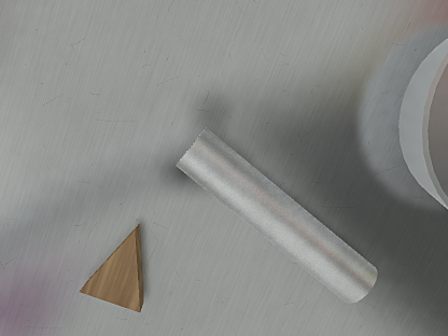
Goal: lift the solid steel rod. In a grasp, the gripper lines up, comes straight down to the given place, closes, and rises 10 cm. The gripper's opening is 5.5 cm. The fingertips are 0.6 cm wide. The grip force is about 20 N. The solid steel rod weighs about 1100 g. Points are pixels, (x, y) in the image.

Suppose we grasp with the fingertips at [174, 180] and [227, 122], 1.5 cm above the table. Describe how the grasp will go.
It swings in the fingers, since they grip too far from its center of mass.
